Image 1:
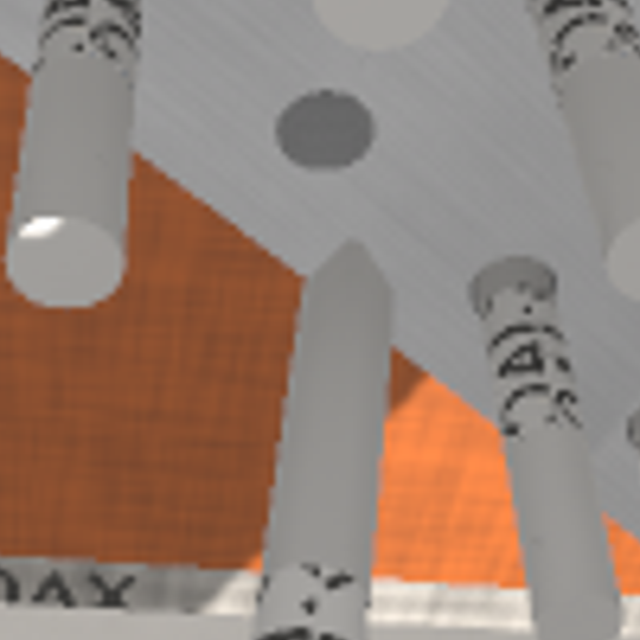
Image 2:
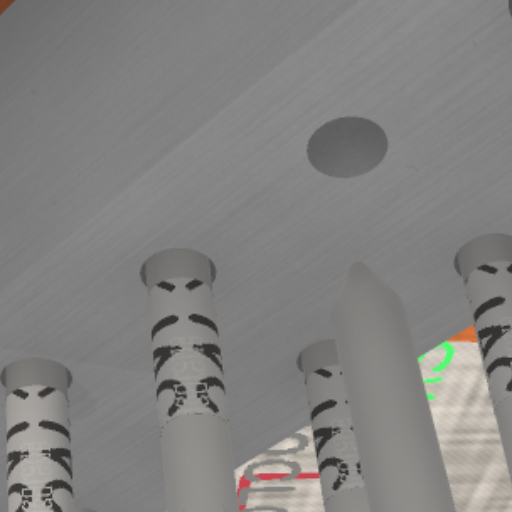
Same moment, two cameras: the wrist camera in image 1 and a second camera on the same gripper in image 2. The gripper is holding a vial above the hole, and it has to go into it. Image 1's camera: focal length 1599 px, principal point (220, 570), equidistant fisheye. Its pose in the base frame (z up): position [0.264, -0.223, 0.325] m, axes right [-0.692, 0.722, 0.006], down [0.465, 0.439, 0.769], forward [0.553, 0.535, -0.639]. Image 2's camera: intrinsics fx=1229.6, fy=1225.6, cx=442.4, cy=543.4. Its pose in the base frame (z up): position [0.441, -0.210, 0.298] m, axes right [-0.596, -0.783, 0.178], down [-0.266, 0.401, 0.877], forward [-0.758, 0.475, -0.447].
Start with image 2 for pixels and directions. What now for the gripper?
Swing the vial's rear end 8° away from the viewer, pivoting on its tip. Shift the vial 1.8 mm to the right and 1.7 mm toward the viewer. Then slide it straight in.
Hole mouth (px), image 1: (325, 131)
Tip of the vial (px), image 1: (354, 247)
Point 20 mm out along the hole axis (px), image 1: (335, 236)
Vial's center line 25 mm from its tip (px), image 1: (335, 408)
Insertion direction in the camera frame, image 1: [-0.01, -0.77, 0.64]
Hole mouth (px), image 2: (347, 148)
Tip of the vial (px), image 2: (357, 268)
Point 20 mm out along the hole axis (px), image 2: (369, 257)
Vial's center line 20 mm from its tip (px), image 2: (382, 376)
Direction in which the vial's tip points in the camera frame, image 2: [-0.19, -0.81, 0.56]
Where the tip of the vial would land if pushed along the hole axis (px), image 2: (337, 159)
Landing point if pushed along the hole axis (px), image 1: (342, 141)
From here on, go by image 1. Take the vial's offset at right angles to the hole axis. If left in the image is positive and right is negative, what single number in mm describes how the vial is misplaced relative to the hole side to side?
-1.9 mm
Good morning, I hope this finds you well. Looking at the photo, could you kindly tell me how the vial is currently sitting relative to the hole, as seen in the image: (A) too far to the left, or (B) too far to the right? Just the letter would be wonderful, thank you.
B
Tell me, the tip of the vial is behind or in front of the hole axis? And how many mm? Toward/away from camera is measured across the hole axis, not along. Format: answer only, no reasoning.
1.6 mm behind
